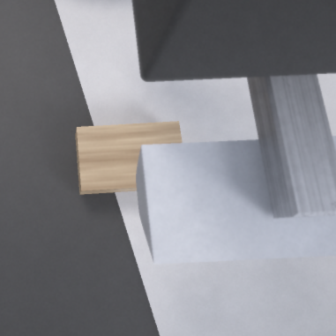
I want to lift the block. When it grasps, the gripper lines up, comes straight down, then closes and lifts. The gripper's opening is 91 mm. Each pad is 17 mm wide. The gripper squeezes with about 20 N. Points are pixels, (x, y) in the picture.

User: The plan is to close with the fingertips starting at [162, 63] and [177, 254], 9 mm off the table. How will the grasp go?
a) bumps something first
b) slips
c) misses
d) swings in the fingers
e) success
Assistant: e
